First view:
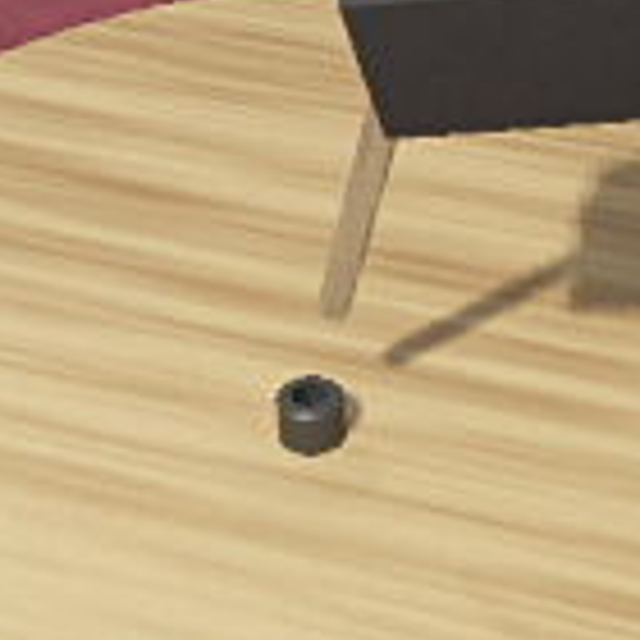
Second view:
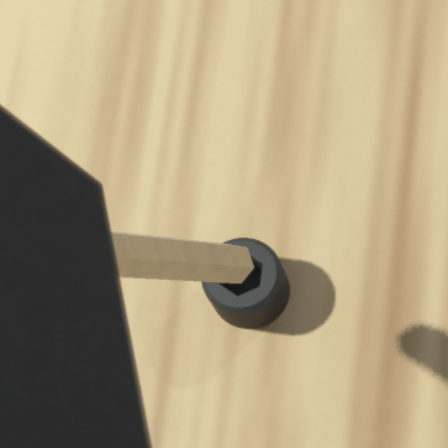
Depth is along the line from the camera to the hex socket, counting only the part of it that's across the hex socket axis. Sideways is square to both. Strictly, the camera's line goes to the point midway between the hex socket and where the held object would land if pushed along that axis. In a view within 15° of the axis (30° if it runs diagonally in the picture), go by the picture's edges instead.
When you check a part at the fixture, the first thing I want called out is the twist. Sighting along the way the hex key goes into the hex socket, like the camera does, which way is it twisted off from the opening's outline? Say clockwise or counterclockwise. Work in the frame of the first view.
counterclockwise
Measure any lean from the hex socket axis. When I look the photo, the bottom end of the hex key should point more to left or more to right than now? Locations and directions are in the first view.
right
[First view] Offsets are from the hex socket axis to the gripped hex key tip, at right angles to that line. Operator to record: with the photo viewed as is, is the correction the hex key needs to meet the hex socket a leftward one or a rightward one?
Leftward
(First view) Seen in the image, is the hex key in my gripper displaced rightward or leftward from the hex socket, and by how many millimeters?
Rightward, 2.5 mm
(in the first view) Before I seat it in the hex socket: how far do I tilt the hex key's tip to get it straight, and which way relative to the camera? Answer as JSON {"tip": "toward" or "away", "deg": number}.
{"tip": "toward", "deg": 18.3}
